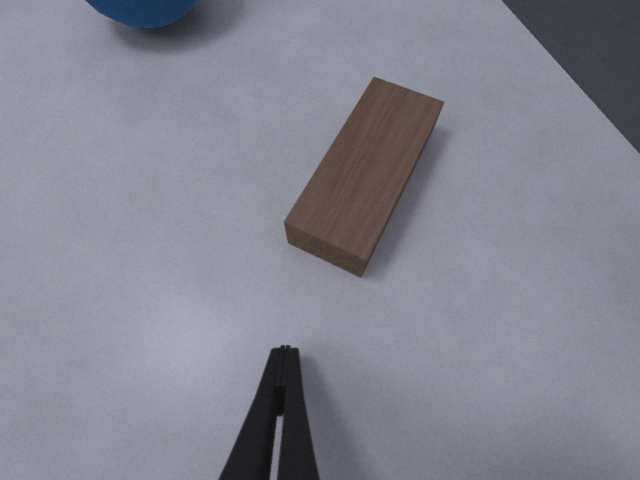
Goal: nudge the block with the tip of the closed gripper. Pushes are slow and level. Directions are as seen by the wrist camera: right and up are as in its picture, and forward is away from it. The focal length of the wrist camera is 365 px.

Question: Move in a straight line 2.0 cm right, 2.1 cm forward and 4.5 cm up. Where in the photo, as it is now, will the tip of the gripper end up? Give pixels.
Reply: [349, 211]

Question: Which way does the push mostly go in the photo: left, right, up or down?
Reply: up

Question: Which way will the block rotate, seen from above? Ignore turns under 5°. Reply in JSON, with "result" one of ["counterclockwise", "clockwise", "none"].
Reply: {"result": "none"}

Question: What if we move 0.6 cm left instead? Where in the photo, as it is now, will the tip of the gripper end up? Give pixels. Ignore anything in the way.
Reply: [267, 359]

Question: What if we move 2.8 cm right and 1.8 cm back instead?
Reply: [394, 383]

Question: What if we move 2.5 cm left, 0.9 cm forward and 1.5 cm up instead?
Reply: [211, 303]
